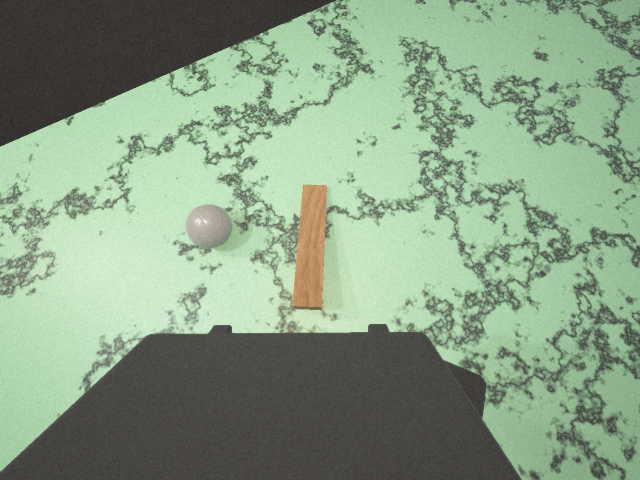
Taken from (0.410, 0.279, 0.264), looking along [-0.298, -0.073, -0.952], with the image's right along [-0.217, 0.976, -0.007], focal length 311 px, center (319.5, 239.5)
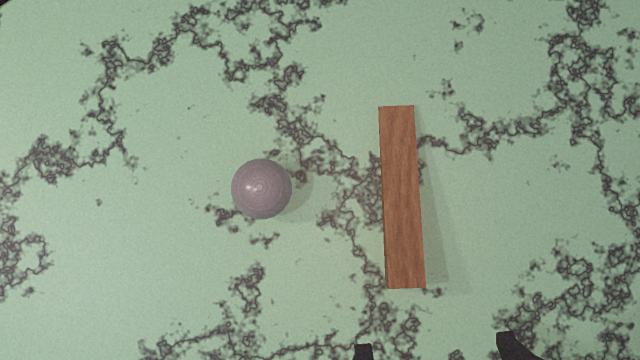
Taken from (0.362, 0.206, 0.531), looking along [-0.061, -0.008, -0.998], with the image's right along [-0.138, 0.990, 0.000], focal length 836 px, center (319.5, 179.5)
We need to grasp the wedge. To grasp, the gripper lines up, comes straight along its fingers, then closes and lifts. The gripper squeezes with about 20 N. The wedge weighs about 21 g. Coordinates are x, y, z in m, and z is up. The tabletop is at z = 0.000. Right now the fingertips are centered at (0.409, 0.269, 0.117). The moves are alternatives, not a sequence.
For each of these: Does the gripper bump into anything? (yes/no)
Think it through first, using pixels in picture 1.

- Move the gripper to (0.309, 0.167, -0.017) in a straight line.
Path of the gripper's tip: (300, 332) to (232, 209)
Height above the table: 0.117 m to -0.017 m
After 0.124 m, a finger hits the ball at (202, 233).
Answer: yes

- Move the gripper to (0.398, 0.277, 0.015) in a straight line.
Path of the gripper's tip: (300, 332) to (322, 323)
Height above the table: 0.117 m to 0.015 m
Nothing is in the way.
Answer: no

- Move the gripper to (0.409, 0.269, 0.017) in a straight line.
Path of the gripper's tip: (300, 332) to (309, 335)
Height above the table: 0.117 m to 0.017 m
Nothing is in the way.
Answer: no
